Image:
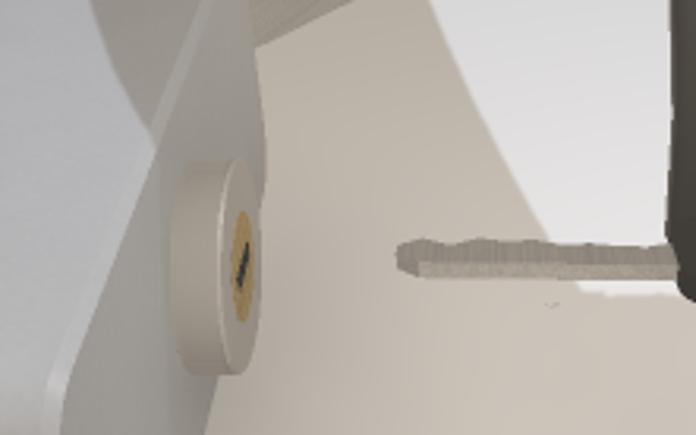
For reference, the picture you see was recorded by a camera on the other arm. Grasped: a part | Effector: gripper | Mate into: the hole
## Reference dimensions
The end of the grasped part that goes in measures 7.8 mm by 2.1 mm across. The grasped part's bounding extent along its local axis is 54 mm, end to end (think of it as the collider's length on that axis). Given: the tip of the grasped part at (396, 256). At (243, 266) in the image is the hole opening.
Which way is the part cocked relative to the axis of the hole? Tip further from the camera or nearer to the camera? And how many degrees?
further, 1°

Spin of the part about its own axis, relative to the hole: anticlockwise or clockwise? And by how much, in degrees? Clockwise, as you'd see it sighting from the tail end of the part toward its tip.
clockwise, 14°

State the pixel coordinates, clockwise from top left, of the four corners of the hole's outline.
(247, 236), (249, 254), (238, 297), (236, 279)

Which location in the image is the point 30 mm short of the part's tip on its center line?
(643, 259)

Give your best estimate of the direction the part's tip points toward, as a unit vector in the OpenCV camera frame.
[-1.00, -0.01, 0.05]

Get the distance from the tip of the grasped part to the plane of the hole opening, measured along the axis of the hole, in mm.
18.9 mm

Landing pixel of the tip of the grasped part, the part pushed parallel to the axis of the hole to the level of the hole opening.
(243, 256)
